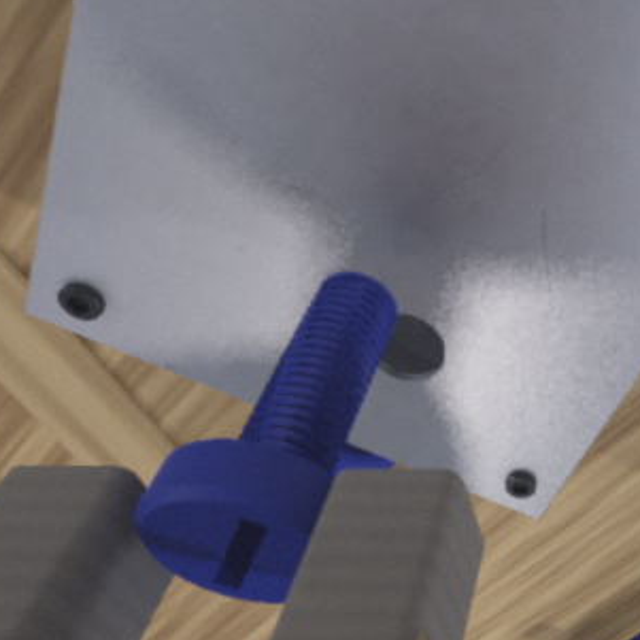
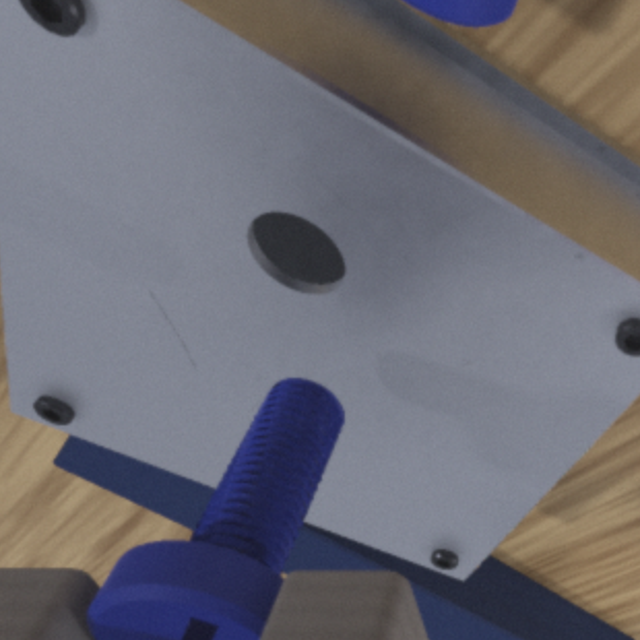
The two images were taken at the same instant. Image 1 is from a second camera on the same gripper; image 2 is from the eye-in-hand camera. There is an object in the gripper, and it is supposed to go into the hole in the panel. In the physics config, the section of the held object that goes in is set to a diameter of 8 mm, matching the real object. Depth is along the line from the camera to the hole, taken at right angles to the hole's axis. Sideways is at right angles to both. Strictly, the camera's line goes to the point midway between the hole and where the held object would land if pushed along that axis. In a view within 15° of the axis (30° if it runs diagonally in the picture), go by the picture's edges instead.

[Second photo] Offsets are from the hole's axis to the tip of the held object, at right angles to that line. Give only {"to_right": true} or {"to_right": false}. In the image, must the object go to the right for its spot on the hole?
{"to_right": false}

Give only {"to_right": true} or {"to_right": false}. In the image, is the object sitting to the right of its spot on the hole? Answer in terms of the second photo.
{"to_right": true}

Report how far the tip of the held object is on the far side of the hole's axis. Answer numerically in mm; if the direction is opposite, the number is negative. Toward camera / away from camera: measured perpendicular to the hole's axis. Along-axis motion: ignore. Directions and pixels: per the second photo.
+9.2

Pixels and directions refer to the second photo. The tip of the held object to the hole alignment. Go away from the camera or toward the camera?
toward

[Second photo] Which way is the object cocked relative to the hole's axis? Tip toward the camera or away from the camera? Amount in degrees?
10° away

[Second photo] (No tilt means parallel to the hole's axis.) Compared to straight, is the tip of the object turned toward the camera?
No
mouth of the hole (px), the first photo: (405, 348)
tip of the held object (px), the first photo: (359, 301)
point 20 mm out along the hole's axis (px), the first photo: (363, 448)
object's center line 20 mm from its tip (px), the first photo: (293, 442)
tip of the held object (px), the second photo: (307, 407)
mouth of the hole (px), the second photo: (297, 255)
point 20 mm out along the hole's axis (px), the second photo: (224, 399)
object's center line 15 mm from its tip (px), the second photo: (261, 504)
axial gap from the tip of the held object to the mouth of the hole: 9.8 mm
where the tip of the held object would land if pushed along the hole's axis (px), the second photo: (334, 343)
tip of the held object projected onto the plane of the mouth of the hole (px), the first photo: (382, 260)
